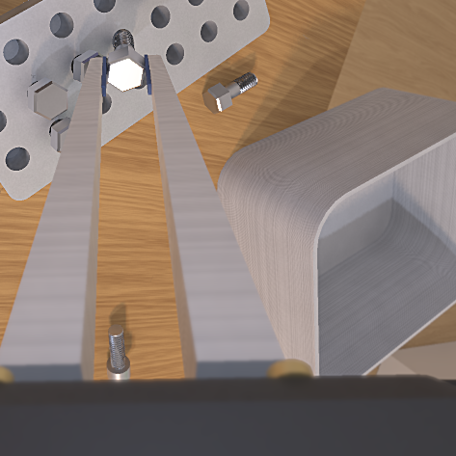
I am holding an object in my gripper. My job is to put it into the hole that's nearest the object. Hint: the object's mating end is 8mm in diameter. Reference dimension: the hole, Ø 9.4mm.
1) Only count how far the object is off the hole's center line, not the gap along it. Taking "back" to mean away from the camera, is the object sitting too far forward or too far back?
too far forward
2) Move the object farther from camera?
Yes
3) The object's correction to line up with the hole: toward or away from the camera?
Away
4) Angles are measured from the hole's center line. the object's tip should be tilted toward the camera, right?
yes
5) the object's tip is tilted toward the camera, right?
no
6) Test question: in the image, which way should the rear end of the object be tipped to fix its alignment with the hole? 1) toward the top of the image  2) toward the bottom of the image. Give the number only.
1
